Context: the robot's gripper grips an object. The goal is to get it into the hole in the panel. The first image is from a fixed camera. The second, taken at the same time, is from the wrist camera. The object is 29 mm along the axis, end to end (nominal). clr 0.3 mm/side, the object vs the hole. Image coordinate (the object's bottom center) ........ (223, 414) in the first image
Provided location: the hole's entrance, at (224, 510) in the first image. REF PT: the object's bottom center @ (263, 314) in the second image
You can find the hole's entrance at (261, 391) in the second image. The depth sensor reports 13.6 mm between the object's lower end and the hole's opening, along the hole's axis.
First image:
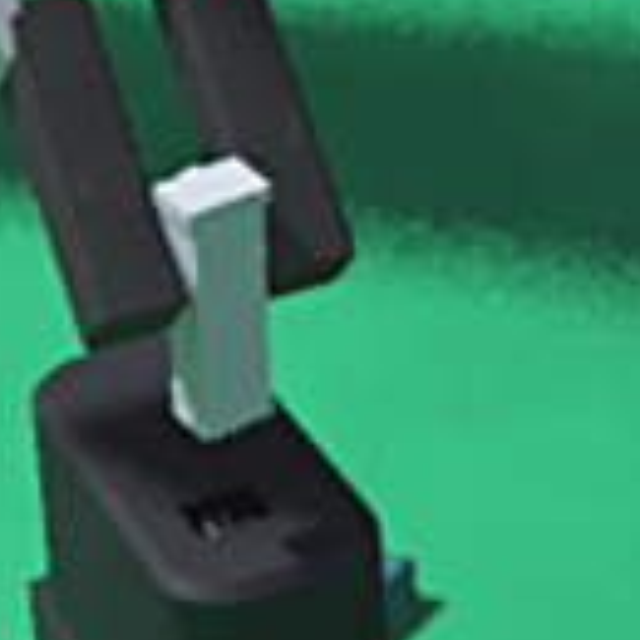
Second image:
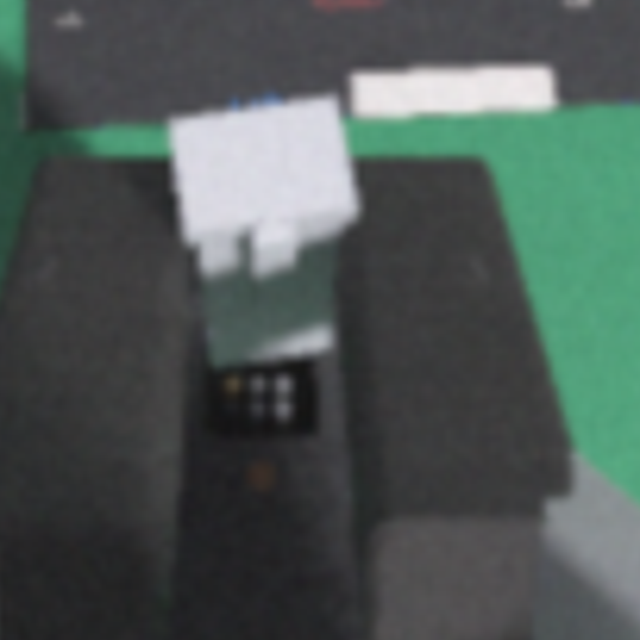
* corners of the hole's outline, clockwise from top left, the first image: (175, 506), (250, 483), (274, 514), (198, 538)
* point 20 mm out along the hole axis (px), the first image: (212, 352)
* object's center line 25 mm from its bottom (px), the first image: (213, 216)
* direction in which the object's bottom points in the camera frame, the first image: [0.00, 0.93, 0.37]
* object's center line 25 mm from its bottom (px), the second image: (262, 186)
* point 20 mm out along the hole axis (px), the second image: (261, 329)
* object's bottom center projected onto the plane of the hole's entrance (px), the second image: (263, 357)
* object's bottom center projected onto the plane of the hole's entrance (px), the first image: (232, 522)
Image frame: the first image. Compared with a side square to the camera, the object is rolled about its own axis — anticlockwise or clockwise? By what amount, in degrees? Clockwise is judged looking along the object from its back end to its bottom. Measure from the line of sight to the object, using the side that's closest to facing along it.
anticlockwise, 29.6°
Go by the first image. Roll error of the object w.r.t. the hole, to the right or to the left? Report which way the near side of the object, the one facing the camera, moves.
right
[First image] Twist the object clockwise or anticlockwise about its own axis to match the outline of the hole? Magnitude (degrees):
clockwise, 9.1°
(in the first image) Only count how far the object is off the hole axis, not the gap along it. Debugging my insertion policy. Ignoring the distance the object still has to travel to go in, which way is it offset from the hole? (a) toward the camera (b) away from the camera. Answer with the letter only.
a
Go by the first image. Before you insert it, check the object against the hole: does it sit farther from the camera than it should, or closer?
Closer
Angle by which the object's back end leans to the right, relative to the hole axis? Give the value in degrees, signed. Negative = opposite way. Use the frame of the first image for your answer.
+1.3
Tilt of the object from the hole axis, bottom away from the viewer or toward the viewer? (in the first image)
away
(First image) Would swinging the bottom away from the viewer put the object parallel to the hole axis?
no
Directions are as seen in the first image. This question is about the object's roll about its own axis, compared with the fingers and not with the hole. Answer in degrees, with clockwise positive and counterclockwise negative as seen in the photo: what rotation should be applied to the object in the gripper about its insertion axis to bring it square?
+9.1°
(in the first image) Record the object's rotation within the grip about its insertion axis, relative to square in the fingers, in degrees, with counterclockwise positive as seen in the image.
+9.1°
